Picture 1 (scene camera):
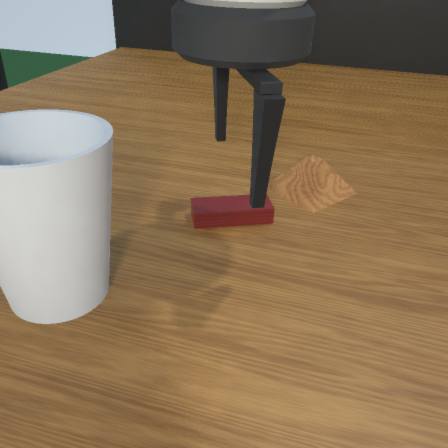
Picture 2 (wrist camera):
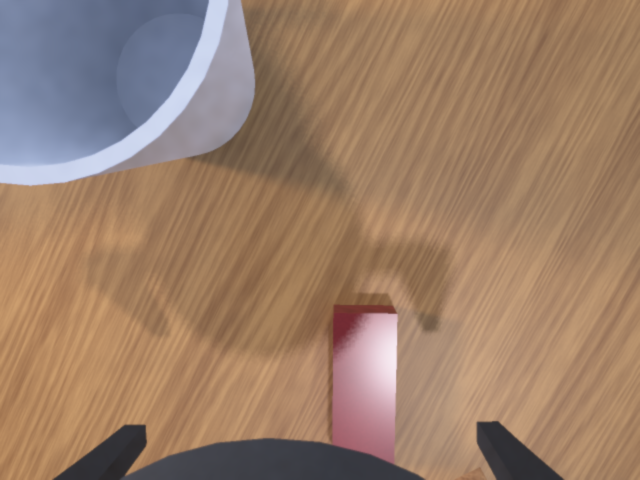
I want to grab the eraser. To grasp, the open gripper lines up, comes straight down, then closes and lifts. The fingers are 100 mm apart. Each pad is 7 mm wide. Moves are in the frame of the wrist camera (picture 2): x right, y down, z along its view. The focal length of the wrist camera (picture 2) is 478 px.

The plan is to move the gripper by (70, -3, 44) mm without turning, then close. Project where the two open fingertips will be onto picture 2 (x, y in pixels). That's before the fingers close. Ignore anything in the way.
(362, 382) and (619, 379)

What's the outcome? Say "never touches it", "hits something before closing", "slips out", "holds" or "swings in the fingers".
hits something before closing
